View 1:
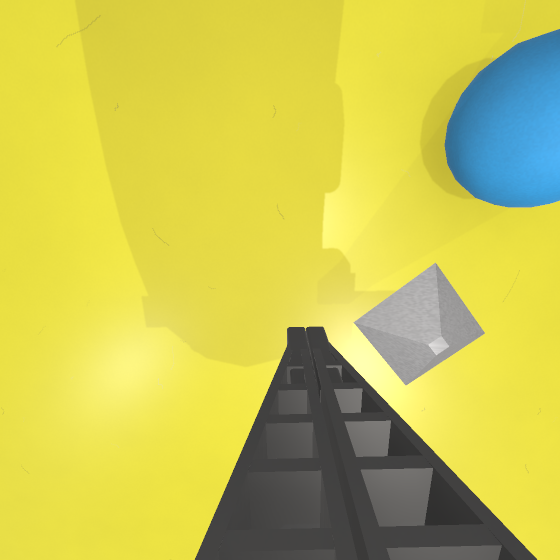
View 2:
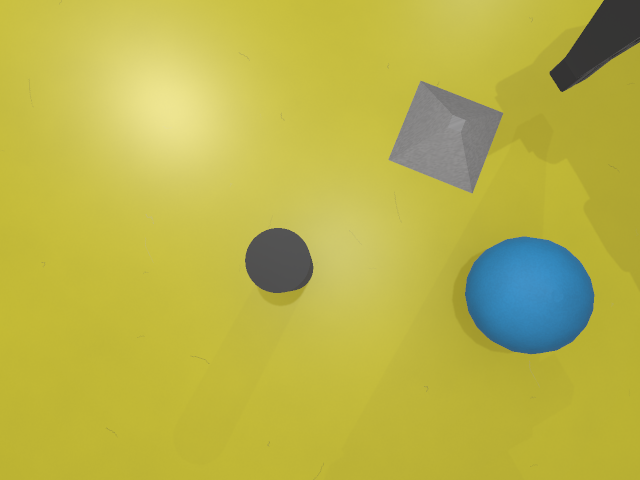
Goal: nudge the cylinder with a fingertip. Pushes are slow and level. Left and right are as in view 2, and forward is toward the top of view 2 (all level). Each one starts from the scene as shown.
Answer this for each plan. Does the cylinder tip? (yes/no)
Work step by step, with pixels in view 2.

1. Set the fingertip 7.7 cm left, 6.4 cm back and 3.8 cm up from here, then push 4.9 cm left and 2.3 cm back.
Center of mass: (285, 264)
Path: (423, 194) to (288, 257)
The push is 5.7 cm up, and the edge of the base is 1.1 cm past the center of mass.
Tipping takes table friction over about 0.2, and most tables have more.
Answer: yes

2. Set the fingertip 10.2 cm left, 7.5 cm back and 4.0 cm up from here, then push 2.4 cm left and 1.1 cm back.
Center of mass: (285, 264)
Path: (353, 225) to (286, 256)
The push is 5.9 cm up, and the edge of the base is 1.1 cm past the center of mass.
Tipping takes table friction over about 0.2, and most tables have more.
Answer: yes
